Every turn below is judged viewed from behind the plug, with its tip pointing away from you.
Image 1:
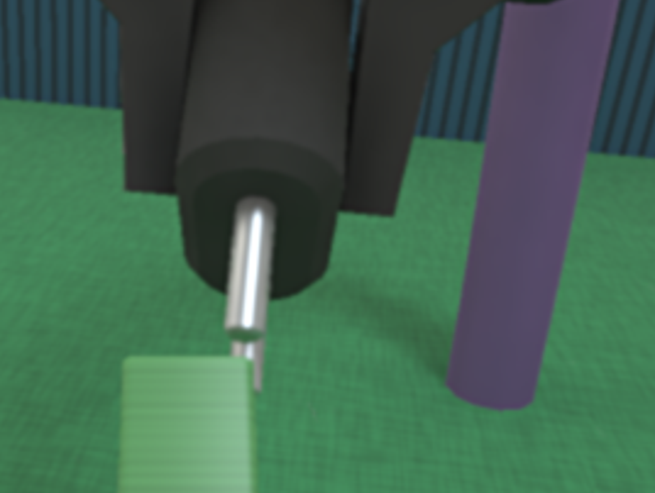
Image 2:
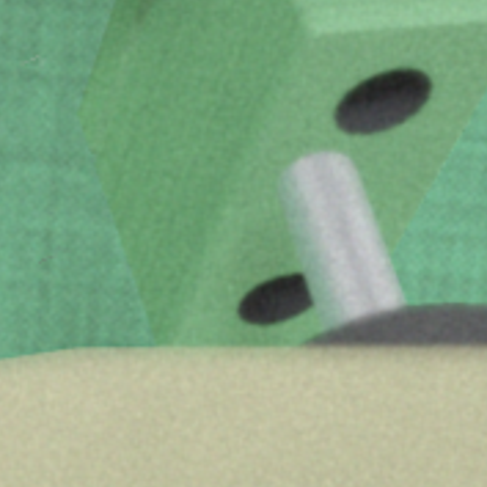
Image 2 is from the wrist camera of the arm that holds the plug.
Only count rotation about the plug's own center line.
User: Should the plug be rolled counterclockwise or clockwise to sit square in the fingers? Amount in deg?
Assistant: Counterclockwise, 3°

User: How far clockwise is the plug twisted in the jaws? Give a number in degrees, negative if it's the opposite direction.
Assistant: 3
